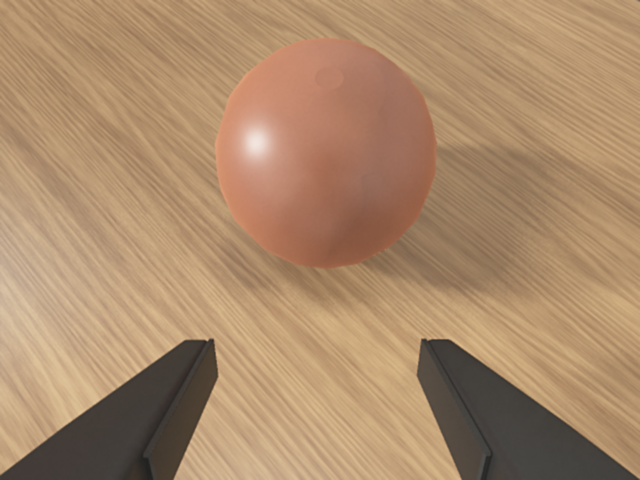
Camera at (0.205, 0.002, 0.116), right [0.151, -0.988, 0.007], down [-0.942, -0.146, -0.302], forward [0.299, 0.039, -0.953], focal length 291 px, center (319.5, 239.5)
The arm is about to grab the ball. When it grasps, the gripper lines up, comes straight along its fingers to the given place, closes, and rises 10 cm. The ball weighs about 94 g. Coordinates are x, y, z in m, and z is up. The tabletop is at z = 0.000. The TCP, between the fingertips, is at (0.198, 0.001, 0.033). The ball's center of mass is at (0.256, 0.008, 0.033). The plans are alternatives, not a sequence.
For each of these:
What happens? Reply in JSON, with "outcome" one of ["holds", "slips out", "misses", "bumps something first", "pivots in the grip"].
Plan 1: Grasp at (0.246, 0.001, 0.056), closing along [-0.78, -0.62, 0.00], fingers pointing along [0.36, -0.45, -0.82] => {"outcome": "bumps something first"}
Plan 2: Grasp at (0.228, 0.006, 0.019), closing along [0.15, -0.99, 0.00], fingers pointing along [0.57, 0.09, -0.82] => {"outcome": "slips out"}
